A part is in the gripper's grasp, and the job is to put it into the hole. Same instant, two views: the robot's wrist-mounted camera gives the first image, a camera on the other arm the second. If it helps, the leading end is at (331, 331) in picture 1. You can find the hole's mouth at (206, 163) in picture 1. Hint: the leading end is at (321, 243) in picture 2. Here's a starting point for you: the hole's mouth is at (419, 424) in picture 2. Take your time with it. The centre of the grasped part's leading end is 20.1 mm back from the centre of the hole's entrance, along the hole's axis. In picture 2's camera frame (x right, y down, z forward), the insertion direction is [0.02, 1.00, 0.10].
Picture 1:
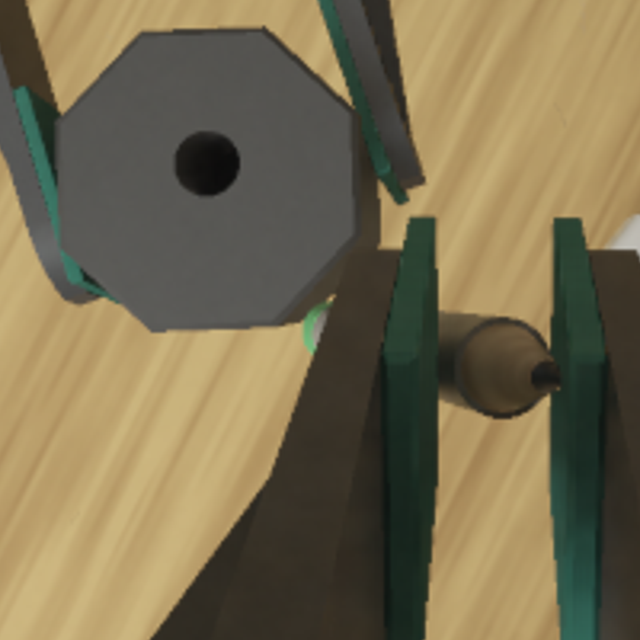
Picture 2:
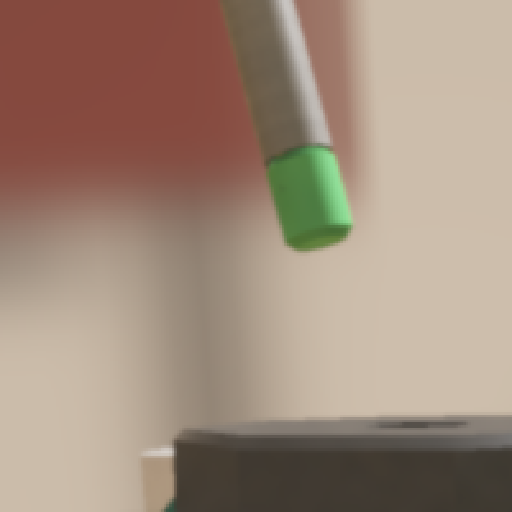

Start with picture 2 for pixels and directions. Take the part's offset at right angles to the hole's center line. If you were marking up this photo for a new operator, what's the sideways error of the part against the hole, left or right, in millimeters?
Left, 9.9 mm

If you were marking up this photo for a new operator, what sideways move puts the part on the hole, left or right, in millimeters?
Right, 9.9 mm

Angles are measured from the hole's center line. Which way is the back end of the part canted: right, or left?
It's canted left.

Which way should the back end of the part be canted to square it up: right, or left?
It should be canted right.

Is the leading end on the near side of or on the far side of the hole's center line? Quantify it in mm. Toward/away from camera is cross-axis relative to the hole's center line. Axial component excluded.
Far side, 30.1 mm

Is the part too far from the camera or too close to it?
Too far from the camera, by 30.1 mm.

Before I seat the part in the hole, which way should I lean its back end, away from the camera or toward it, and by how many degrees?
Toward the camera, by 6 degrees.

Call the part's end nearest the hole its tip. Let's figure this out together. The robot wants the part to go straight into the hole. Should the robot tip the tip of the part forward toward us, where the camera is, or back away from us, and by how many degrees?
Back away from us, 6 degrees.
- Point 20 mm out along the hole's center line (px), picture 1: (179, 152)
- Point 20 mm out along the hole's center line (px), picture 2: (415, 211)
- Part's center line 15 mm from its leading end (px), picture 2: (288, 119)
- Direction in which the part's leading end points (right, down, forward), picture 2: [0.26, 0.97, 0.01]
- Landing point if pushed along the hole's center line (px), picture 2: (325, 415)
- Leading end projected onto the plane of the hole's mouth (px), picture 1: (345, 326)
